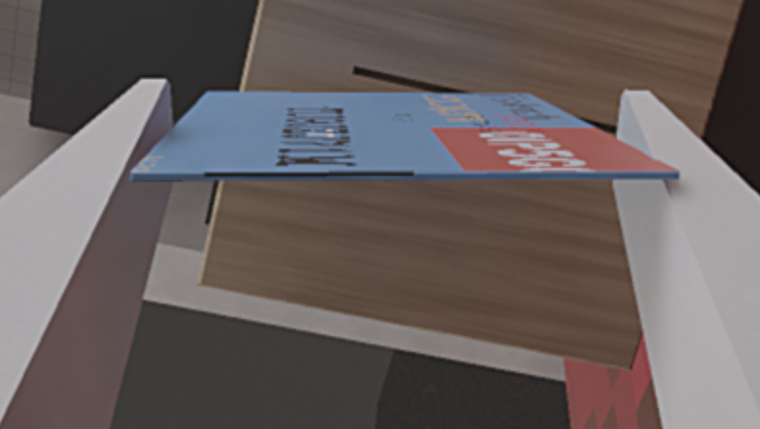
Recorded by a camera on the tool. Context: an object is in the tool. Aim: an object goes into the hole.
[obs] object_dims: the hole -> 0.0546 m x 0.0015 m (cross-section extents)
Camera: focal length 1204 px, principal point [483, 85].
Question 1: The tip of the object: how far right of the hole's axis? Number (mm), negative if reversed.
-23.4
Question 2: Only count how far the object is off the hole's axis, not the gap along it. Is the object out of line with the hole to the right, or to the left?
left
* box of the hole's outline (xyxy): [357, 66, 649, 141]
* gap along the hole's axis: 4.8 mm
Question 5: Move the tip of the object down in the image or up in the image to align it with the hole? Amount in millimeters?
3.4 mm down
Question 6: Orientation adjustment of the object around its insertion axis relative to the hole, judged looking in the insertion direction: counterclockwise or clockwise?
clockwise
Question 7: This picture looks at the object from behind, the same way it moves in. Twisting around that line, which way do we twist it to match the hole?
Clockwise.
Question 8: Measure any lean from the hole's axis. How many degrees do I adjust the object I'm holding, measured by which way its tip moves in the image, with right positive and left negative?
2°
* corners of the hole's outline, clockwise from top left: [358, 66], [649, 133], [646, 141], [357, 75]
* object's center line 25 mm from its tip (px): [379, 110]
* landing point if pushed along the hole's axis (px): [371, 88]
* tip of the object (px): [371, 95]
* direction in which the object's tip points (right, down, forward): [-0.14, -0.08, 0.99]
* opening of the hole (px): [505, 104]
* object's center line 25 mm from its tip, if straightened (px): [373, 134]
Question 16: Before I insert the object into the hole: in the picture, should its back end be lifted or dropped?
Dropped
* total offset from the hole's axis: 23.6 mm
